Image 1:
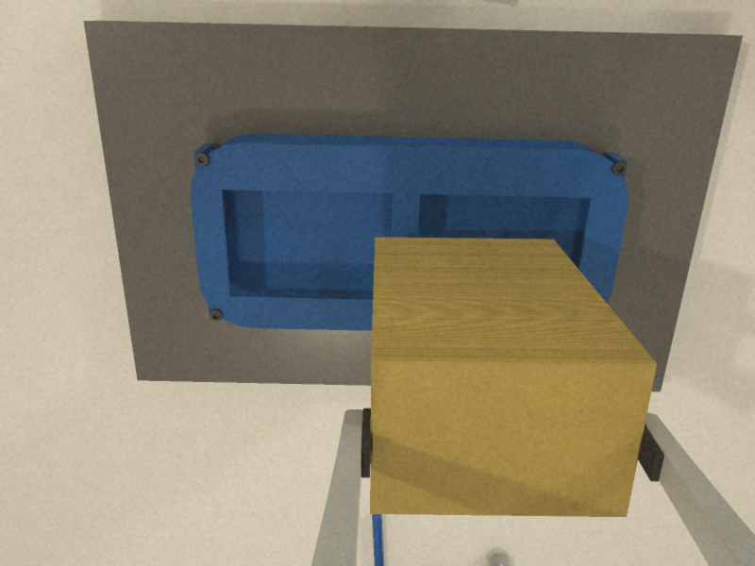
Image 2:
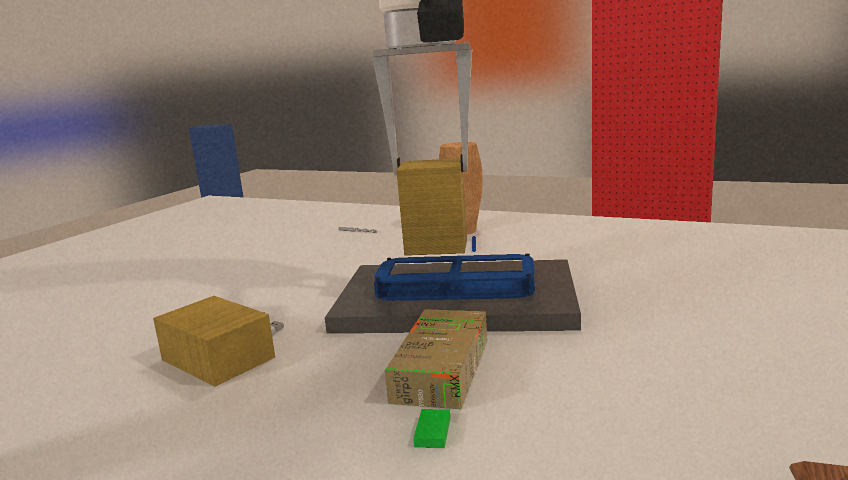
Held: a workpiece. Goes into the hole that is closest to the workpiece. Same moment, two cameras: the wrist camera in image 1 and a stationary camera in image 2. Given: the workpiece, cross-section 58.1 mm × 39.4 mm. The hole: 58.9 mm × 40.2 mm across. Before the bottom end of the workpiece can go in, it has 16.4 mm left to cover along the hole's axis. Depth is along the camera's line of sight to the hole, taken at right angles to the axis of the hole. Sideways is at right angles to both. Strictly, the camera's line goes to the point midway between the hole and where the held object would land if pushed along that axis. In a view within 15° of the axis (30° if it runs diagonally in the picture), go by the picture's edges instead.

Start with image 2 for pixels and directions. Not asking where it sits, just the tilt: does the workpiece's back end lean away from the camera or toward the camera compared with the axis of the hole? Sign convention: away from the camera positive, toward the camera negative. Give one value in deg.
-1

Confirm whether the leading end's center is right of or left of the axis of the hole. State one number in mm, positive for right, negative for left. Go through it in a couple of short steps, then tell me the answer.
Leading end at x=436, y=247, hole at x=421, y=267
Gap along the axis ≈ 16.4 mm
Pushed straight in, it lands at x=437, y=263
Its miss has a component of 16.8 px right
Scale that way ≈ 1.02 px/mm
Offset = 16.8 / 1.02 = 16.5 mm
Answer: 16.5

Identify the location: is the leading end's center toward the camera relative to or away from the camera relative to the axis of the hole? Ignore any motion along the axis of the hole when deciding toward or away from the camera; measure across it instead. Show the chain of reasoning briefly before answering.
Image 2: leading end at x=436, y=247, hole at x=421, y=267
Image 1: leading end at x=460, y=293, hole at x=500, y=251
Let g be the gap along the axis, d the offset away from image 2's camera, and s the offset to the right in image 2
s ≈ 16.5 mm
In image 2 it looks 17.8 mm out along the axis: 0.95 g + 0.32 d = 17.8
In image 1 it looks 6.9 mm out along the axis: 0.38 g + 0.86 d - 0.34 s = 6.9
Solving: g = 16.3 mm, d = 7.4 mm
Answer: Away

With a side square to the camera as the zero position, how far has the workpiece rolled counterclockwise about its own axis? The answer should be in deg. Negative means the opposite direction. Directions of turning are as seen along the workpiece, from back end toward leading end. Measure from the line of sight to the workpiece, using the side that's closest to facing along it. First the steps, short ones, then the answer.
Across its leading end, its midline runs from x=407, y=248 to x=465, y=246
Square to the camera, that would run from x=407, y=250 to x=465, y=245
So it's rolled about 7° clockwise
Answer: -7
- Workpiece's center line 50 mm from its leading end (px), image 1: x=482, y=366
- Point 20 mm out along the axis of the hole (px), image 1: x=510, y=272
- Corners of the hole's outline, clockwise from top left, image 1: x=420, y=194, x=591, y=197, x=574, y=304, x=414, y=300
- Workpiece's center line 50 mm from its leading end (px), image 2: x=432, y=198
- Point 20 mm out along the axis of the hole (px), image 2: x=419, y=247
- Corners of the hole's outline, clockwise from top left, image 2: x=395, y=261, x=452, y=259, x=449, y=273, x=387, y=275
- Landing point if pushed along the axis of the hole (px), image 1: x=455, y=275

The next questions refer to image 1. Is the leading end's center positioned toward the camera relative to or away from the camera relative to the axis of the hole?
Away

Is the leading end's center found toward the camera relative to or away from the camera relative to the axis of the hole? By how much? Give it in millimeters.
Away, 2.5 mm

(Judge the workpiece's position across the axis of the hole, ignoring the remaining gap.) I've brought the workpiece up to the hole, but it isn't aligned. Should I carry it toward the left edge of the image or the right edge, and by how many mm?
The right edge, 17.8 mm
